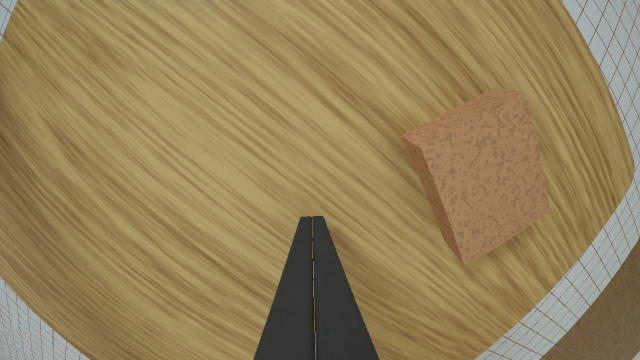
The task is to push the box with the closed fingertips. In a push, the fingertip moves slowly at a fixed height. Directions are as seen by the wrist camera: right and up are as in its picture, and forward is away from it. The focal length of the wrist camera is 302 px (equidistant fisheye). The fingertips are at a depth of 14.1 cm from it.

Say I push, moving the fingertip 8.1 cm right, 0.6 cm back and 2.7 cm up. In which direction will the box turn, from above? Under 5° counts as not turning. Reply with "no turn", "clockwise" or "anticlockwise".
no turn

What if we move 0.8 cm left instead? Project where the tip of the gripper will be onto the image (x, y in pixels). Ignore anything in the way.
[294, 227]

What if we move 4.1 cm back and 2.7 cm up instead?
[308, 166]

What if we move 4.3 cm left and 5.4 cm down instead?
[230, 325]
